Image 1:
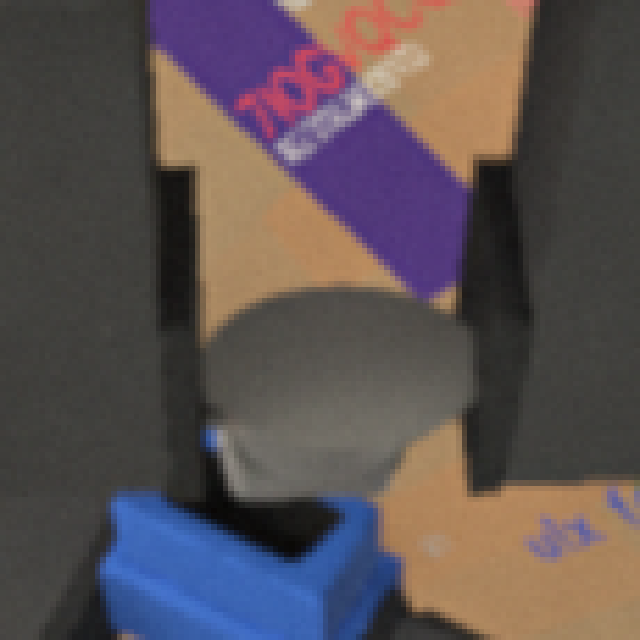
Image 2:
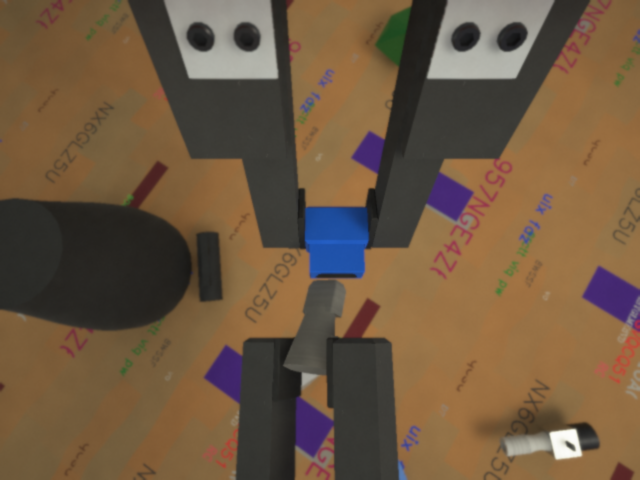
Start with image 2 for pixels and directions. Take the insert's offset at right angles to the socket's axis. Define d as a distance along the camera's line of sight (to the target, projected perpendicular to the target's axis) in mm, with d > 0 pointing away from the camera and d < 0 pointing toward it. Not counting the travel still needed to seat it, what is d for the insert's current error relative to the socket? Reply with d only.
4
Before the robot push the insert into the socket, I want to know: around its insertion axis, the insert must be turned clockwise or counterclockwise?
Clockwise
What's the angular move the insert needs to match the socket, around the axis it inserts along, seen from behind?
31 degrees clockwise
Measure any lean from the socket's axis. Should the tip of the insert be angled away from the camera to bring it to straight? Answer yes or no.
no
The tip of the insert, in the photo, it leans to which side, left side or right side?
right
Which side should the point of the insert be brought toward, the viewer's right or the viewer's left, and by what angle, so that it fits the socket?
The viewer's left, 12°
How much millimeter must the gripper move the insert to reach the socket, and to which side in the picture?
3 mm to the right
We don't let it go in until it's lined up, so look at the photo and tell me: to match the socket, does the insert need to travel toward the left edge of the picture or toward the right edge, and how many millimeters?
Toward the right edge, 3 mm
